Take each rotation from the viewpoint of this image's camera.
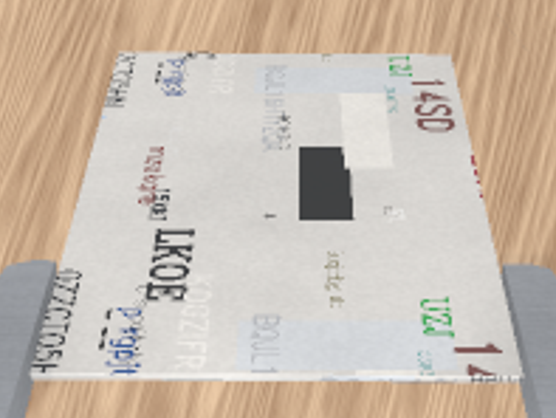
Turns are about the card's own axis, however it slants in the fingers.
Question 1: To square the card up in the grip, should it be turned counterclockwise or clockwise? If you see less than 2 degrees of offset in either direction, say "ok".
ok
